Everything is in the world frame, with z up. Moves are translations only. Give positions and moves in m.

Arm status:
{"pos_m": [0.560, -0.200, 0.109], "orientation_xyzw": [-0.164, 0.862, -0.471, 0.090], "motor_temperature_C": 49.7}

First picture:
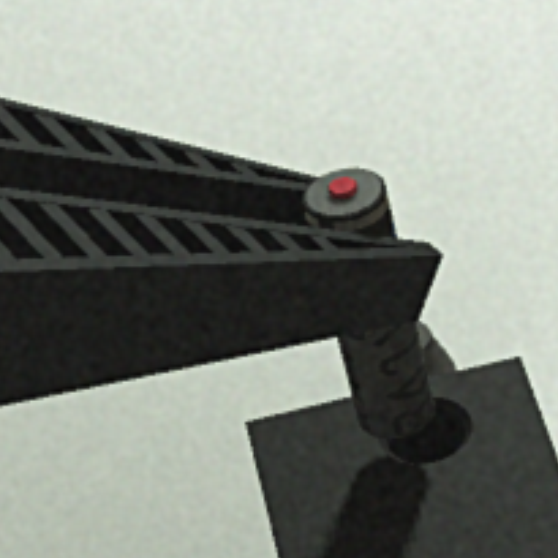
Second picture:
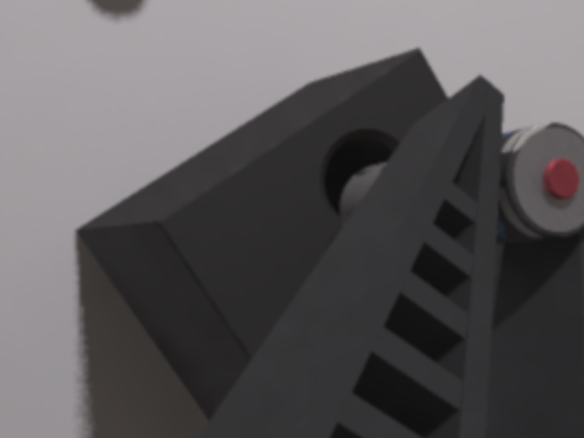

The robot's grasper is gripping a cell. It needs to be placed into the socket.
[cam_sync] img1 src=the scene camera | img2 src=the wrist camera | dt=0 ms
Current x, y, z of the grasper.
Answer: [0.560, -0.200, 0.109]
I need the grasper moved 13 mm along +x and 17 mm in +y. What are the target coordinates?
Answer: [0.573, -0.183, 0.109]
